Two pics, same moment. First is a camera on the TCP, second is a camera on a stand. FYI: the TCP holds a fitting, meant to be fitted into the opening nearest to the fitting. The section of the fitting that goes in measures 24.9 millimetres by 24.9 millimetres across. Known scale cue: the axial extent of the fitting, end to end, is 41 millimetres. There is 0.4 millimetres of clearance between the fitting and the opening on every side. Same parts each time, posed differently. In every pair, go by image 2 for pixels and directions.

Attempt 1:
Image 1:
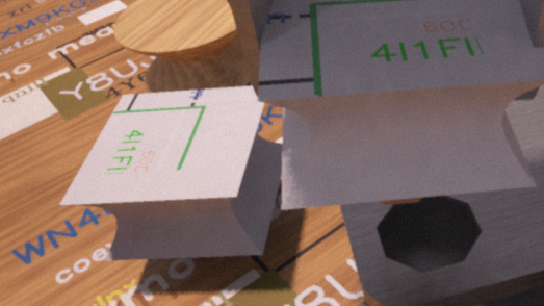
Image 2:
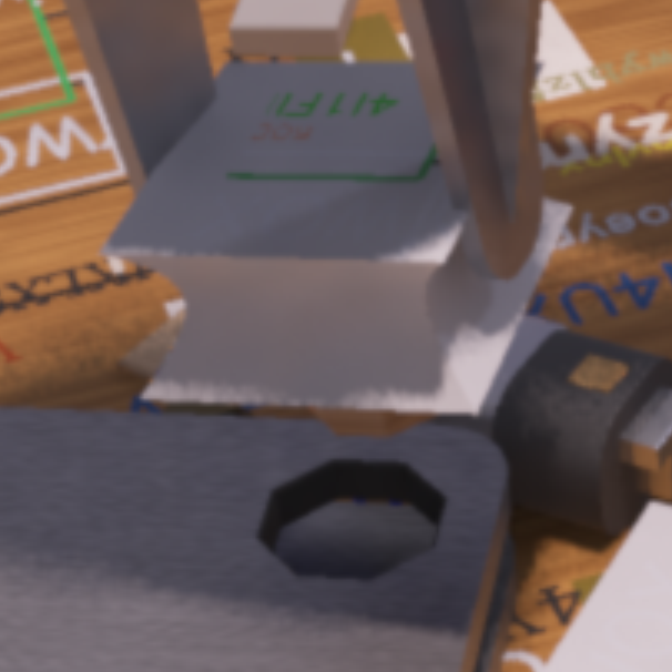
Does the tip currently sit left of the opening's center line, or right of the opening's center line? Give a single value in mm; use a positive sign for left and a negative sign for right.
-6.9

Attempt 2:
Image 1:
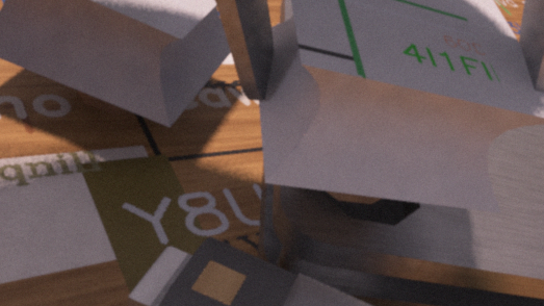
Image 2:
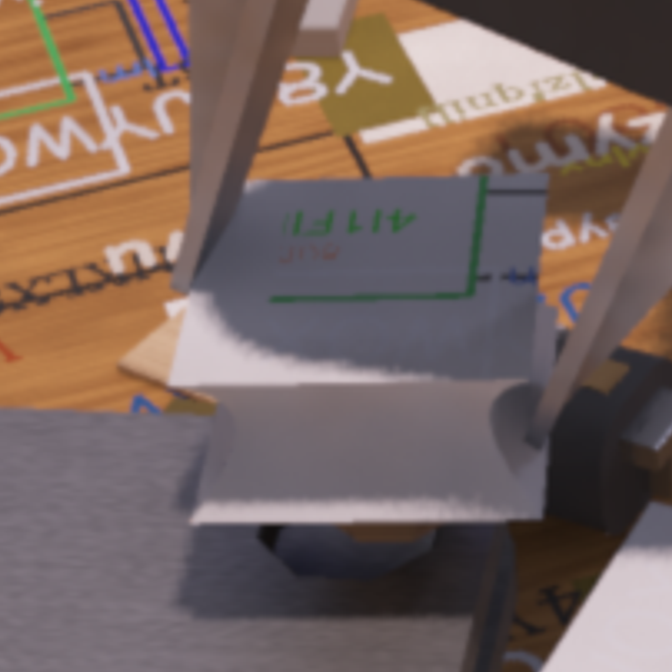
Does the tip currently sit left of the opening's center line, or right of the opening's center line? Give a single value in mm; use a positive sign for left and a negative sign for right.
-6.3

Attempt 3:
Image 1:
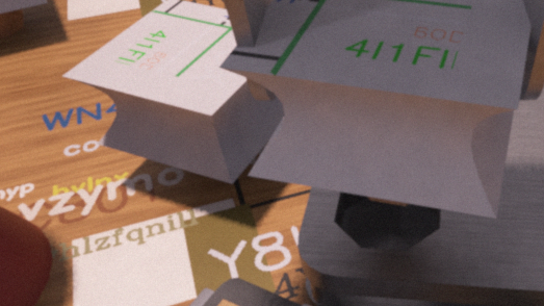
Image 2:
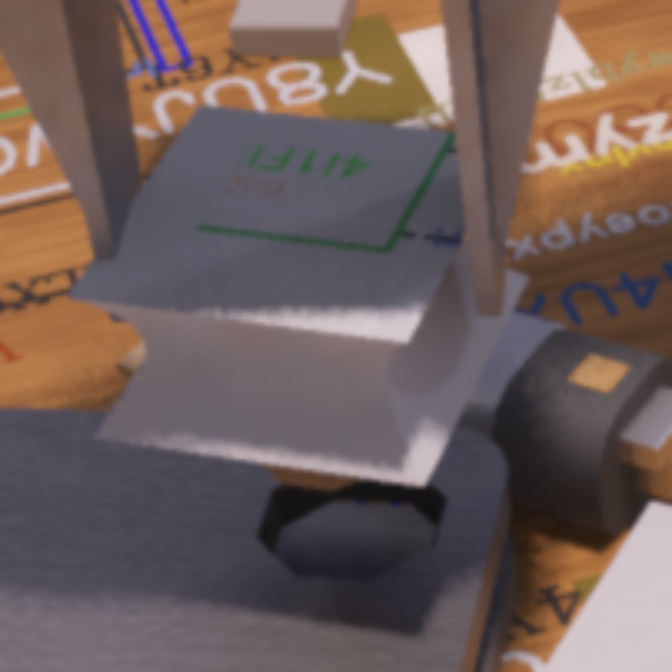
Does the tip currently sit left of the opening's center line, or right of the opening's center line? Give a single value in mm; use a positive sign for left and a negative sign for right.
2.0
